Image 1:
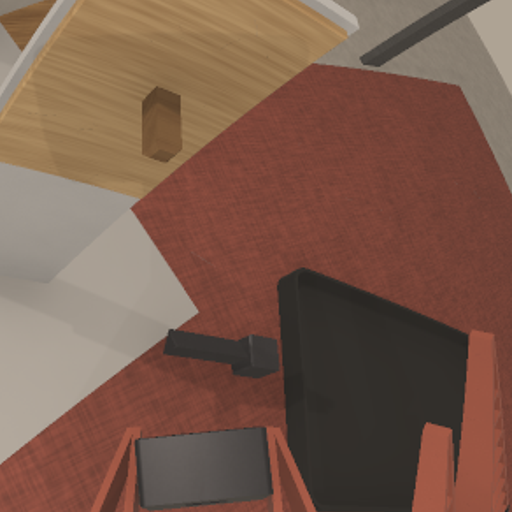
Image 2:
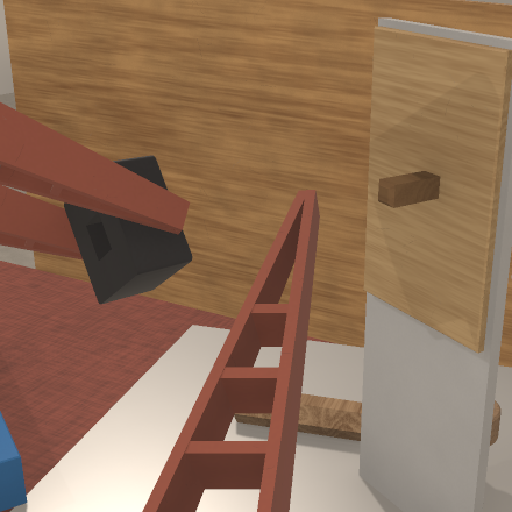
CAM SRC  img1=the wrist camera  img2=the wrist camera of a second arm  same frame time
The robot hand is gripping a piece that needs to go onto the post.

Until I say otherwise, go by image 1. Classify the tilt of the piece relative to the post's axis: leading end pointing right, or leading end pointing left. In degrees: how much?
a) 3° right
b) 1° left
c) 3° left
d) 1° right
c
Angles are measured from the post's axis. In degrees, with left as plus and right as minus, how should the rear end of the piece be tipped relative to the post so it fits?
+3°
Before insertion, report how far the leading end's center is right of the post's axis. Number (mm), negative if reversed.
7
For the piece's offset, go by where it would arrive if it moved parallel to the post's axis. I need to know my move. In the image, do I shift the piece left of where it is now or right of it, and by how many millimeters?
Left of it, 7 mm
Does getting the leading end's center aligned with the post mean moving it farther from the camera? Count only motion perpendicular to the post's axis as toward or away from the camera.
Yes
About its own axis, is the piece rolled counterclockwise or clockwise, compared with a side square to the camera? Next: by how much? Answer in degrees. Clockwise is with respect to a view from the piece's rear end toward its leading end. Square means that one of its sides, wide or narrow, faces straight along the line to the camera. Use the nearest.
1° clockwise
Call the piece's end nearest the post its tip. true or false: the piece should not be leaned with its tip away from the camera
false
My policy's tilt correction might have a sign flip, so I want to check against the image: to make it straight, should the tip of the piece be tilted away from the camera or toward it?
The tip should be tilted away from the camera.
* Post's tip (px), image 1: (162, 156)
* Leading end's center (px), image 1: (200, 441)
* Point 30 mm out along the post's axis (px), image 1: (164, 248)
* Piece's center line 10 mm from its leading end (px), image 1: (204, 483)
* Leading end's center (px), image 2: (153, 225)
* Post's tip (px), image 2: (383, 194)
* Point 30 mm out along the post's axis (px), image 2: (309, 209)
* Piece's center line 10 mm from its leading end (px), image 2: (116, 233)
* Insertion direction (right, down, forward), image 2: [0.74, -0.19, 0.65]
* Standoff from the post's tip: 82 mm
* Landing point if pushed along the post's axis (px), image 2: (392, 180)
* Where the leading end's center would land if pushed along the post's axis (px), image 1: (186, 150)
